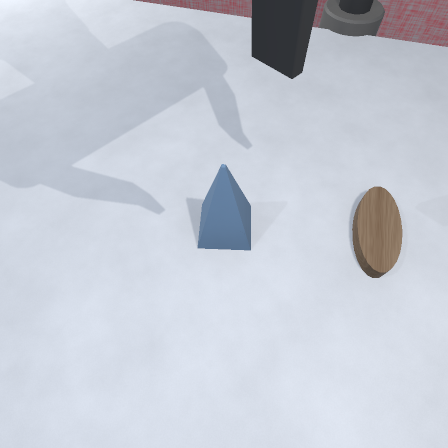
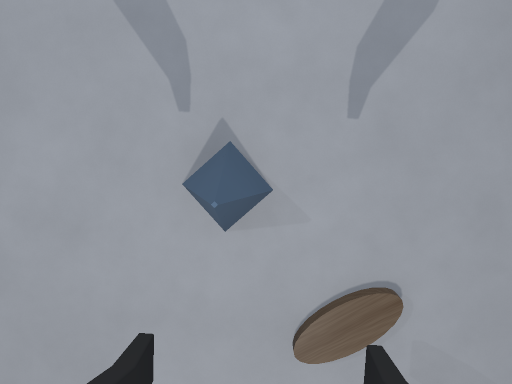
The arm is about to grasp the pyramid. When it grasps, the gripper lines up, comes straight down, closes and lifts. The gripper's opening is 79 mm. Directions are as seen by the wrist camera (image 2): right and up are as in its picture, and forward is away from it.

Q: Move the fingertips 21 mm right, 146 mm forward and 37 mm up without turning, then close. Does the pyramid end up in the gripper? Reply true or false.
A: false

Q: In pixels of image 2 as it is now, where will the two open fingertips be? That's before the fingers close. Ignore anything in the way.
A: (230, 229) and (345, 235)

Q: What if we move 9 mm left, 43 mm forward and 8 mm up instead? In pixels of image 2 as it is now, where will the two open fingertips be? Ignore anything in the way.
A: (153, 308) and (323, 316)
